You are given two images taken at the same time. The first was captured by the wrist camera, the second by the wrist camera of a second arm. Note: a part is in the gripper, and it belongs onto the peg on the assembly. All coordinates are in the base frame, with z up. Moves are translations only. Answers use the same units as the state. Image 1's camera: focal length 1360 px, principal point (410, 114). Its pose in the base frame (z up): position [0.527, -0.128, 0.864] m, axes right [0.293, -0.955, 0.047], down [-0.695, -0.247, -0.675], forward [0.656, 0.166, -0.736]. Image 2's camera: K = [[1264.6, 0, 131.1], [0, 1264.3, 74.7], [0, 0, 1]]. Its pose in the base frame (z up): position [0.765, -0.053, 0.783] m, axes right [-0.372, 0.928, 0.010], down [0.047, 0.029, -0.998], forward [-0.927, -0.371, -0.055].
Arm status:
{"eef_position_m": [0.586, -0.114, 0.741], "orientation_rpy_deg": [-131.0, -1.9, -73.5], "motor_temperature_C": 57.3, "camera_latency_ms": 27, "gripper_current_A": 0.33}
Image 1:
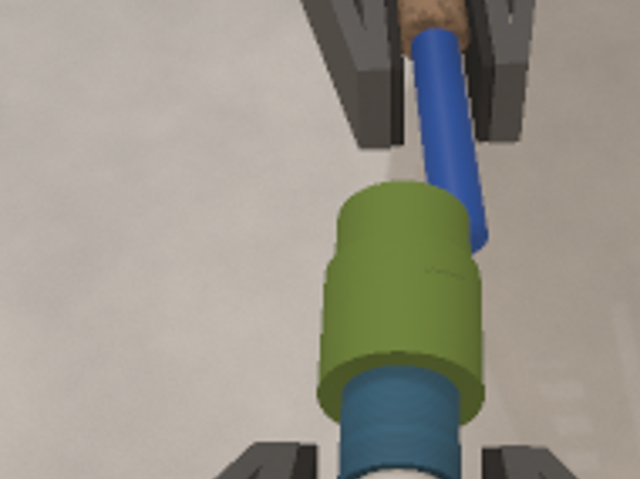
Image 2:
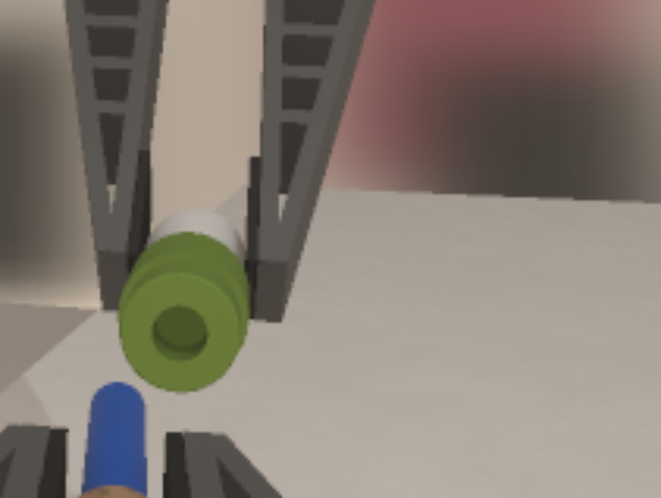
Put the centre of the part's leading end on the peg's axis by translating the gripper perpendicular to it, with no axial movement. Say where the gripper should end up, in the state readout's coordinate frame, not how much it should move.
[0.589, -0.121, 0.733]
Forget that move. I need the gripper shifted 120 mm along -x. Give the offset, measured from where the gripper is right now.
[-0.120, 0.000, 0.000]
